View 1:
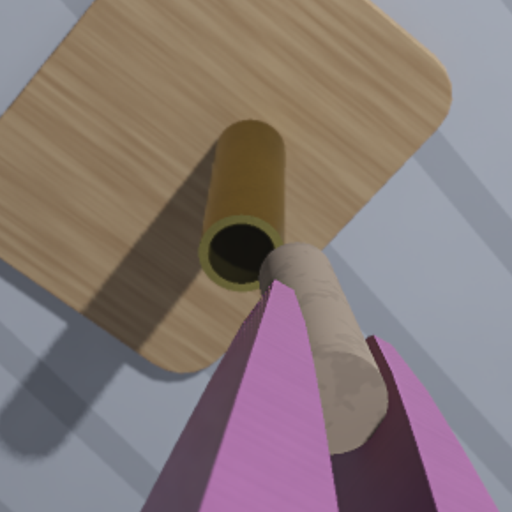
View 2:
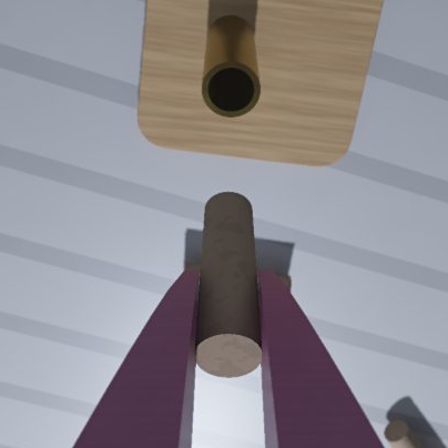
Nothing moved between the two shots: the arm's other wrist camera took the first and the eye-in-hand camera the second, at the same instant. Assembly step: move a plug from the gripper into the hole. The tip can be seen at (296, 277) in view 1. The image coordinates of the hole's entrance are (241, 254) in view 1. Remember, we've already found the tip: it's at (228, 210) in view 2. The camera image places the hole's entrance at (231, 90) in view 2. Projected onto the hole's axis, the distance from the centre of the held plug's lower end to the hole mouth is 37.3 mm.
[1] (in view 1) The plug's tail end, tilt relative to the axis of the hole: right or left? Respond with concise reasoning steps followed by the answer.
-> Tip at (296, 277)
30 mm back along its center line: (318, 354)
If it were straight, that would be at (297, 384)
The difference has a component of 19.7 px right
At about 7.42 px/mm, that's 19.7 / 7.42 = 2.7 mm
Its tail end leans asin(2.7 / 30) = 5° that way, so its tip points left
Answer: Right
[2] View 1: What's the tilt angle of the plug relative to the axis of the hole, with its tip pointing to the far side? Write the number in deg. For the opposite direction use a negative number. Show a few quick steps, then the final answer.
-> Tip at (296, 277)
30 mm back along its center line: (318, 354)
If it were straight, that would be at (297, 384)
The difference has a component of 29.1 px to the near side
At about 6.38 px/mm, that's 29.1 / 6.38 = 4.6 mm
Its tail end leans asin(4.6 / 30) = 9° that way, so its tip points to the far side
Answer: 9
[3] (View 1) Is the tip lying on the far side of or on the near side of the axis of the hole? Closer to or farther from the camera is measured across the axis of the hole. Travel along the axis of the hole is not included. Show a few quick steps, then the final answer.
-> View 1: tip at (296, 277), hole at (241, 254)
View 2: tip at (228, 210), hole at (231, 90)
Let g be the gap along the axis, d the offset away from view 1's camera, and s the offset to the right in view 1
s ≈ 9.8 mm
In view 1 it looks 3.1 mm out along the axis: 0.46 g + 0.89 d - 0.04 s = 3.1
In view 2 it looks 29.9 mm out along the axis: 0.34 g - 0.82 d + 0.46 s = 29.9
Solving: g = 37.5 mm, d = -15.4 mm
Answer: Near side
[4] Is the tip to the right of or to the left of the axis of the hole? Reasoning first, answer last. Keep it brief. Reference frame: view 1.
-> Tip at (296, 277), hole at (241, 254)
Gap along the axis ≈ 37.3 mm
Pushed straight in, it lands at (294, 184)
Its miss has a component of 50.1 px right
Scale that way ≈ 5.13 px/mm
Offset = 50.1 / 5.13 = 9.8 mm
Answer: Right
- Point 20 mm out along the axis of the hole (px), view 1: (237, 305)
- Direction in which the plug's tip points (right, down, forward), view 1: [-0.12, -0.21, 0.97]
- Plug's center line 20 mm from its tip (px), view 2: (228, 267)
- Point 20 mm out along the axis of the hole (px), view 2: (231, 116)
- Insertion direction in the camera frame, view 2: [0.00, -0.43, 0.90]
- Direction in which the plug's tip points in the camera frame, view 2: [0.00, -0.58, 0.81]
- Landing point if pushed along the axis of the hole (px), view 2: (228, 147)
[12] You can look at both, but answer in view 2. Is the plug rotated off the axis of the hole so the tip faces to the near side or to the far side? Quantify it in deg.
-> 10° to the near side
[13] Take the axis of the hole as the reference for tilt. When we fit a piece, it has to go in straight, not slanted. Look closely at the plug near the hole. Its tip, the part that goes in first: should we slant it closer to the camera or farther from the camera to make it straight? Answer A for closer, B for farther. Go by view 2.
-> B
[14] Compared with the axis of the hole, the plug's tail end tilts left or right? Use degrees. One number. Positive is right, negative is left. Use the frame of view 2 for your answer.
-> 0
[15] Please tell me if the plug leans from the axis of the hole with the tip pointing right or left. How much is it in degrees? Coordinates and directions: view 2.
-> 0°
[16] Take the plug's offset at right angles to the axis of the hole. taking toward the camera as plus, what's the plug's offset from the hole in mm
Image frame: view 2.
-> -18.2 mm
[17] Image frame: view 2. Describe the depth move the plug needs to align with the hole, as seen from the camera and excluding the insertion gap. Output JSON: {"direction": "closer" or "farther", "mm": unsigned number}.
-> {"direction": "closer", "mm": 18.2}
